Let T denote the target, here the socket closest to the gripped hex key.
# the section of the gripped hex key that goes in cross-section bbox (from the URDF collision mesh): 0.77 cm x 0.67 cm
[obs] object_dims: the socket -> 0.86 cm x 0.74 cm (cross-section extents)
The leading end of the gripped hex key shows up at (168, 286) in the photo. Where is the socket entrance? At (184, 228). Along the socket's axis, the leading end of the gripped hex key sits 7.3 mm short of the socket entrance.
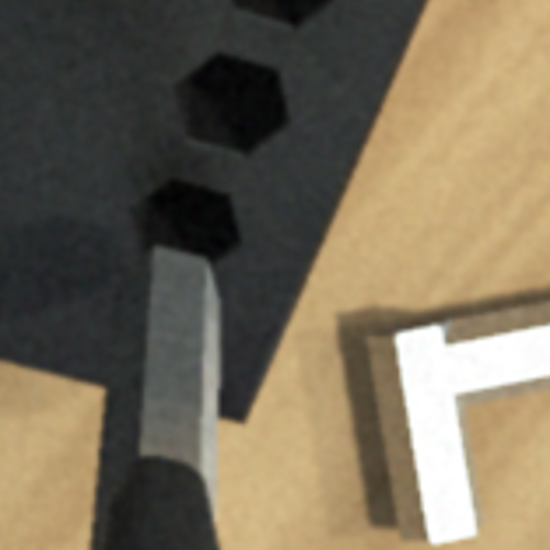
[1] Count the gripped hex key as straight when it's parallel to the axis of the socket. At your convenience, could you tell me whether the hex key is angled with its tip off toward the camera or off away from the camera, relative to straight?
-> Away

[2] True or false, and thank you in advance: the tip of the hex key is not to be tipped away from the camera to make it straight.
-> True
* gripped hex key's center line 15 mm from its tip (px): (160, 413)
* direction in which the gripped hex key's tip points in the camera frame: [-0.03, -0.54, 0.84]
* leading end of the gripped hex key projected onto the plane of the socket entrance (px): (172, 229)
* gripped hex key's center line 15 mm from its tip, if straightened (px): (158, 419)
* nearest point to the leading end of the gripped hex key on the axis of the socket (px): (180, 284)
